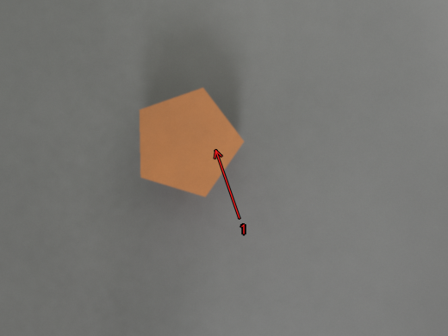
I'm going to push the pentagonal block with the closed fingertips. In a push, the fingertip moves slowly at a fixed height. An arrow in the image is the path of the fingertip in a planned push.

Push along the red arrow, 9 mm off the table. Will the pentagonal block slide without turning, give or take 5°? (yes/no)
no
